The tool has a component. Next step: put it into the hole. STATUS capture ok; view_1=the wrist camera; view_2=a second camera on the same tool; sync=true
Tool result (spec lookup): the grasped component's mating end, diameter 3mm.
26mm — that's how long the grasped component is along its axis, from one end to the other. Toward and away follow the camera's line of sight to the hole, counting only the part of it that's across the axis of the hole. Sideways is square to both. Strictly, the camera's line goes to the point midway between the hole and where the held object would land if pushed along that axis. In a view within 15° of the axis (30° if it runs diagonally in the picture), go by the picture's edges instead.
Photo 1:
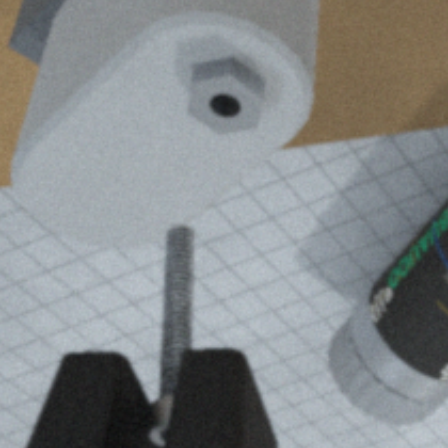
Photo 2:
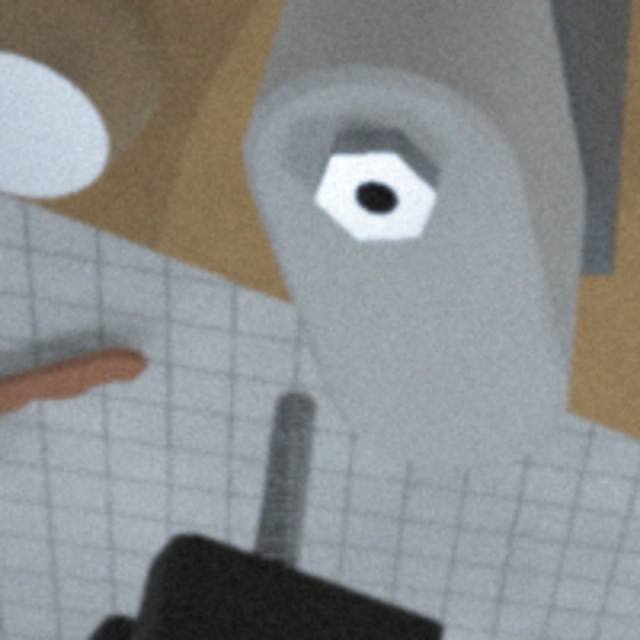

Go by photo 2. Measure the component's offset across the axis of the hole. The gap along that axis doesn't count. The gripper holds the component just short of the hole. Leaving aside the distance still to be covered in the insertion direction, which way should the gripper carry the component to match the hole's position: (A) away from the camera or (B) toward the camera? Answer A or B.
B

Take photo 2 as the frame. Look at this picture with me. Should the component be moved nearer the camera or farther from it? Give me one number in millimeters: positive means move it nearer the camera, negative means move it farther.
+1.6 mm

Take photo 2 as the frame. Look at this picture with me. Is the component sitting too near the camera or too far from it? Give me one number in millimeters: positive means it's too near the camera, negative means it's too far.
-1.6 mm

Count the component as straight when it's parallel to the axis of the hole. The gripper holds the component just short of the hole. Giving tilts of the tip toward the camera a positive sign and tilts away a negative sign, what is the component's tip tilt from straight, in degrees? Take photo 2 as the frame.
-3°

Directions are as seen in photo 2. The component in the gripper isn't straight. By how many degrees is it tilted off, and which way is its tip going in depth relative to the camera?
3°, tip away from the camera

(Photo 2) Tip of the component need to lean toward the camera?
Yes

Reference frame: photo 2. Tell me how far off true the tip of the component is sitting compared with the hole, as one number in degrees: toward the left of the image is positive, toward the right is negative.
3°

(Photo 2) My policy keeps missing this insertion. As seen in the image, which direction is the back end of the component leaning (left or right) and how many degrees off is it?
Right, 3 degrees

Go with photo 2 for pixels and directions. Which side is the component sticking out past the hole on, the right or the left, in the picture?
left

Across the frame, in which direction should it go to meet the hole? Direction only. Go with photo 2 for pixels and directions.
right
